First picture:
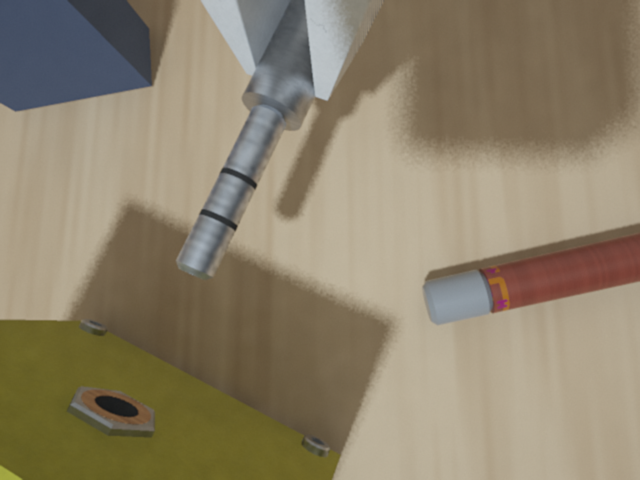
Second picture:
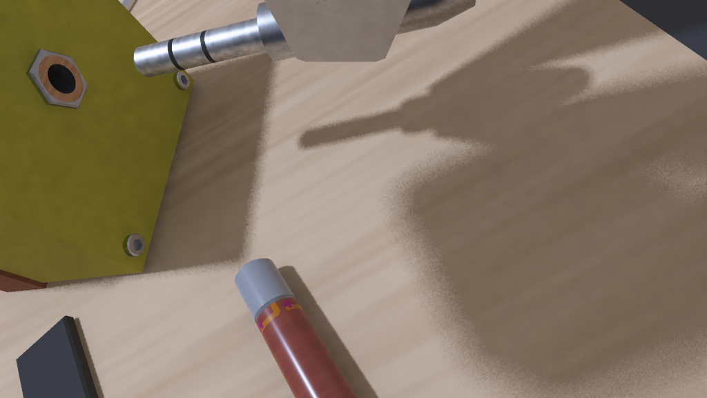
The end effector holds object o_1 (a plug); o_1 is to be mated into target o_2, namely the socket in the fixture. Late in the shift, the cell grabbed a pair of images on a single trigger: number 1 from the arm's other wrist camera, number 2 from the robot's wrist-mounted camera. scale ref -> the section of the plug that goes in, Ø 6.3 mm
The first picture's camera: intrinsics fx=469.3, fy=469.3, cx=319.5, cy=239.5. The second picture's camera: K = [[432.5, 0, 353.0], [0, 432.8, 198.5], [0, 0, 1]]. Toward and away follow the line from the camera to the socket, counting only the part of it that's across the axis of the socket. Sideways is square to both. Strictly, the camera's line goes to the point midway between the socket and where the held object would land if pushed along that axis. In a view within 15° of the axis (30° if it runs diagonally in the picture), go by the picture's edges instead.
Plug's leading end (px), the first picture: (192, 274)
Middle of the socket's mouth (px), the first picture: (117, 406)
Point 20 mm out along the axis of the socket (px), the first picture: (176, 284)
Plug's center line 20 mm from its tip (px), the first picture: (246, 164)
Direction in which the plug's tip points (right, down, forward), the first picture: [-0.40, 0.90, -0.19]
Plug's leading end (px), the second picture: (141, 63)
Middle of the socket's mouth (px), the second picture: (62, 78)
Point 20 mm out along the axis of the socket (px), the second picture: (129, 58)
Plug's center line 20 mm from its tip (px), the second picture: (224, 43)
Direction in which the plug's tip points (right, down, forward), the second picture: [-0.96, 0.13, 0.24]
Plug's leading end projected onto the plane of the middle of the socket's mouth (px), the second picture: (64, 86)
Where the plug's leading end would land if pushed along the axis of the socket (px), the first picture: (127, 408)
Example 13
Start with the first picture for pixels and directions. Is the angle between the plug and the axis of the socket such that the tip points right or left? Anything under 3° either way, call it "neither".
neither
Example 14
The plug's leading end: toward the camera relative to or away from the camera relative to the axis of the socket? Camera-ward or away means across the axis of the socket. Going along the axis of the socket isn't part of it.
Away
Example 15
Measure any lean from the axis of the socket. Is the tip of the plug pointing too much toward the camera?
Yes
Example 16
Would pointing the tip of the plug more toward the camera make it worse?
Yes
